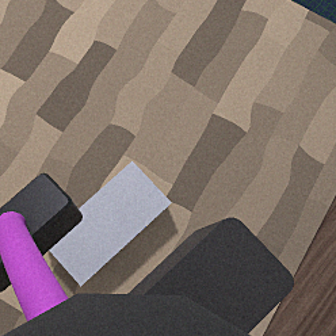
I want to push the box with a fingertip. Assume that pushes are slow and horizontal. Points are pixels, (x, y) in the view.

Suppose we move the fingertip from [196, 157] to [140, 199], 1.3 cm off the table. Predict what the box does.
It slides along with almost no turn.
